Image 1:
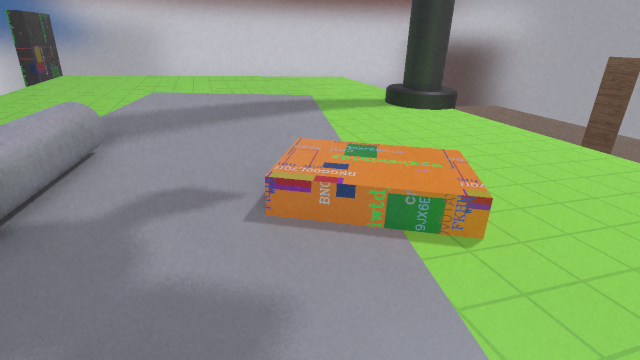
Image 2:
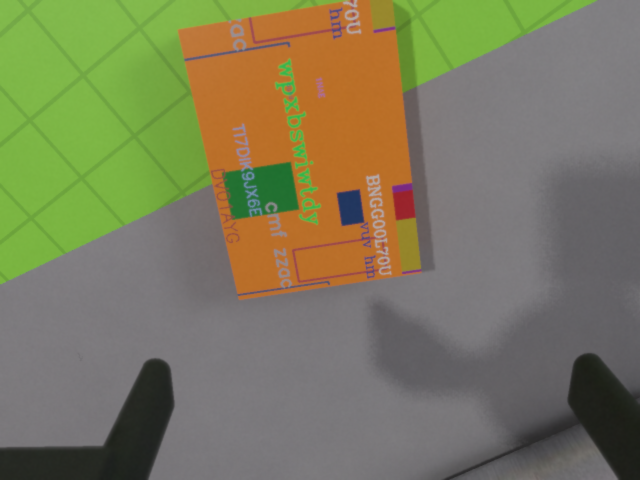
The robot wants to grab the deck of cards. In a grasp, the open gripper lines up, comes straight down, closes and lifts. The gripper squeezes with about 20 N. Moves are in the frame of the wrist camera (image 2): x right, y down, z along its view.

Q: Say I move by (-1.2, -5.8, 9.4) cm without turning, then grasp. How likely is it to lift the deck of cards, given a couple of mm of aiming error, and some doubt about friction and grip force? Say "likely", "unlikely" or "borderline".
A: borderline

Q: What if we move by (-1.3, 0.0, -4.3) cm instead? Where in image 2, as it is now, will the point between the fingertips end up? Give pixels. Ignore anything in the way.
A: (292, 474)

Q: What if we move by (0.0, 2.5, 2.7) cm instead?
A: (361, 460)
